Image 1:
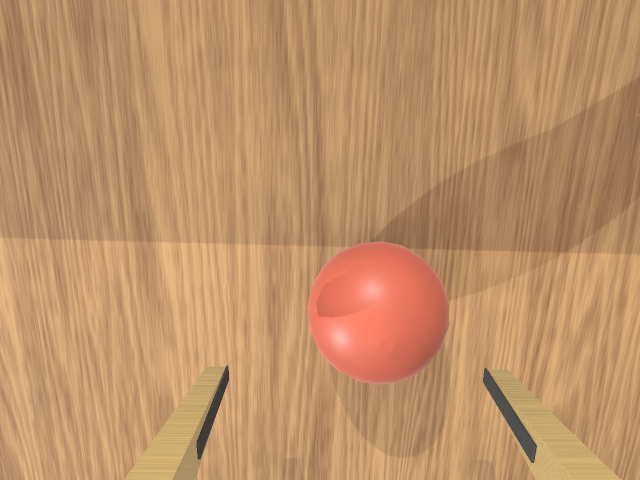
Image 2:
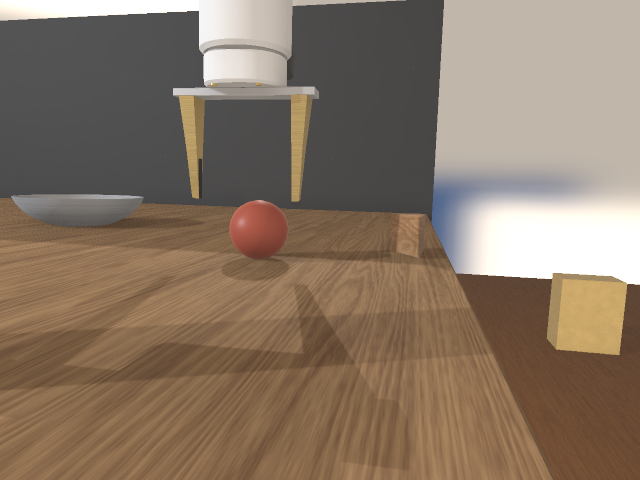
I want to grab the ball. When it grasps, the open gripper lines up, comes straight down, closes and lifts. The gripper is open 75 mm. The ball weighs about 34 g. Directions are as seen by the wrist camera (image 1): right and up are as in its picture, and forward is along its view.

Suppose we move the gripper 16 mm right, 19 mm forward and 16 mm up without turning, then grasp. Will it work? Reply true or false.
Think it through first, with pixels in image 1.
Open fingertips: [288, 309] and [511, 311]
Their height above the table: 26 mm
Way in: clear.
The fingers overlap it by 22 mm from their tips.
Width at the pads: 47 mm
Once gripped, the pads press on it about 10° from head-on.
Weight: about 34 g
Center of mass: [377, 310], 1 mm horizontally from the middle of where it's gripped
The pads can hold that.
Answer: true

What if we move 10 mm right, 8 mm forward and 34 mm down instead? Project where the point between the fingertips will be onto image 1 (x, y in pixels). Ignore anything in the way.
[386, 473]

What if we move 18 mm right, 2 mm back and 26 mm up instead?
[417, 284]

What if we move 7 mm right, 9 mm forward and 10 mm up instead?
[376, 333]

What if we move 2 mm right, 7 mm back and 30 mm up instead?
[364, 272]

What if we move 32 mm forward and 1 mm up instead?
[348, 343]

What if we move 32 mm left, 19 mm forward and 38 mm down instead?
[258, 467]
